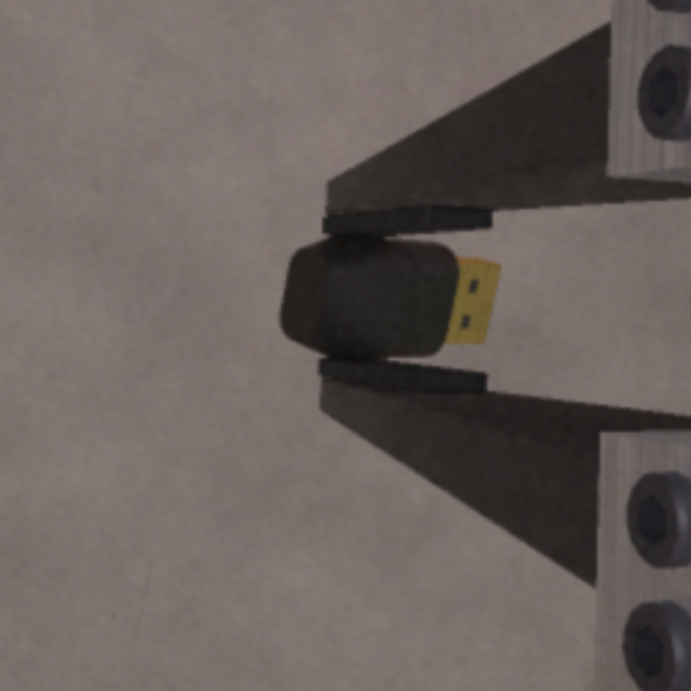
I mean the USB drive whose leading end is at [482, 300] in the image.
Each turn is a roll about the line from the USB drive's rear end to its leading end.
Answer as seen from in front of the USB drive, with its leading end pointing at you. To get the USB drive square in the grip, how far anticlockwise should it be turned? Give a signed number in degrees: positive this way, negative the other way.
-14
